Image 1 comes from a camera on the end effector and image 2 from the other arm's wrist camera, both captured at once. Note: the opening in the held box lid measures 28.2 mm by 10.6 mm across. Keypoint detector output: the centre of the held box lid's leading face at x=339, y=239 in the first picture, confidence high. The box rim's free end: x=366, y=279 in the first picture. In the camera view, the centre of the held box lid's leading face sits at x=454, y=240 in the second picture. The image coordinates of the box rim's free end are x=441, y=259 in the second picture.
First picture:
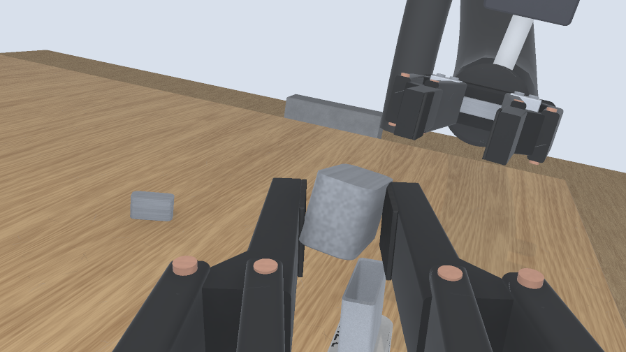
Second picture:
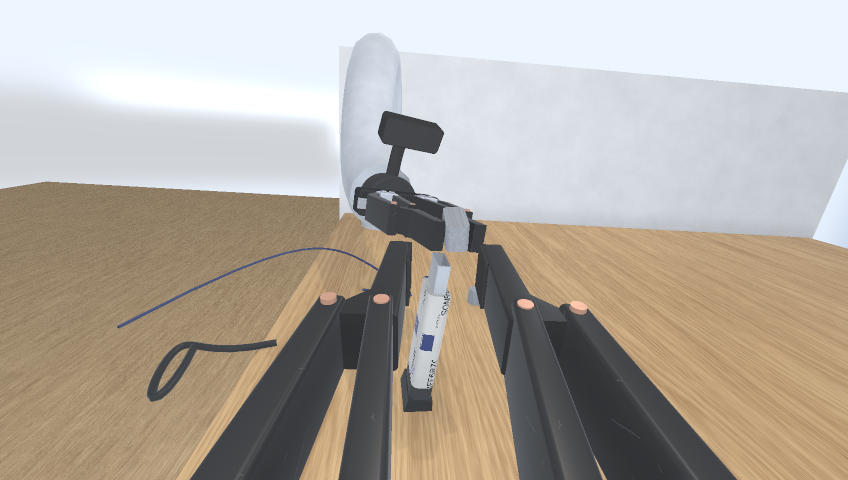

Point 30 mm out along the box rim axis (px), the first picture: x=376, y=179
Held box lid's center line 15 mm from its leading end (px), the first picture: x=354, y=186
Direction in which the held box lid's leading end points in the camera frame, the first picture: [-0.27, 0.95, 0.17]
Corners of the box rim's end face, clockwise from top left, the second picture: x=432, y=251, x=444, y=253, x=451, y=267, x=438, y=266
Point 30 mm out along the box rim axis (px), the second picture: x=449, y=217
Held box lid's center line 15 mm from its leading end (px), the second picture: x=455, y=220
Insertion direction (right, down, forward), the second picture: [-0.16, 0.94, 0.30]
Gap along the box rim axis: 13.3 mm
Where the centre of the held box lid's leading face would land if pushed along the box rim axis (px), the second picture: x=450, y=257
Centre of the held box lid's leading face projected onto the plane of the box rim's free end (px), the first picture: x=335, y=282
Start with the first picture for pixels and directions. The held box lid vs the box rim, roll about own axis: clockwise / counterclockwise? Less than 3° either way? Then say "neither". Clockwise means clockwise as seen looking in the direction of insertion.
Clockwise
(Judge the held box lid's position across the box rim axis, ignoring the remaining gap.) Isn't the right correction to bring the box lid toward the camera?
No
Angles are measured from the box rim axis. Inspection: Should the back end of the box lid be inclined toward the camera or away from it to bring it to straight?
The back end should be inclined 9° toward the camera.
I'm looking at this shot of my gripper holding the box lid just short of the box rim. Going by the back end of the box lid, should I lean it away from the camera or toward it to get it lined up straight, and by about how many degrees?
Toward the camera, 9°
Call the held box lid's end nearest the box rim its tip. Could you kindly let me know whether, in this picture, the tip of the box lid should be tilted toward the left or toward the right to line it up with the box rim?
The tip should be tilted toward the right.
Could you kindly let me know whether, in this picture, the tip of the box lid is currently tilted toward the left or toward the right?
The tip is tilted toward the left.
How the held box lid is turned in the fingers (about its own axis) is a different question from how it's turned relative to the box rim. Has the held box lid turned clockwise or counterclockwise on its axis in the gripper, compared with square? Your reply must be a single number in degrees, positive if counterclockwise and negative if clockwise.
-18
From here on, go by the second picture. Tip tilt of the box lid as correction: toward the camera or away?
As correction, the tip should be tilted 13° toward the camera.
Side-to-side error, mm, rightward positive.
6.3 mm
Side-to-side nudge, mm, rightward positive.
-6.3 mm
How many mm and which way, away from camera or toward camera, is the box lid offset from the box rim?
6.6 mm away from the camera.
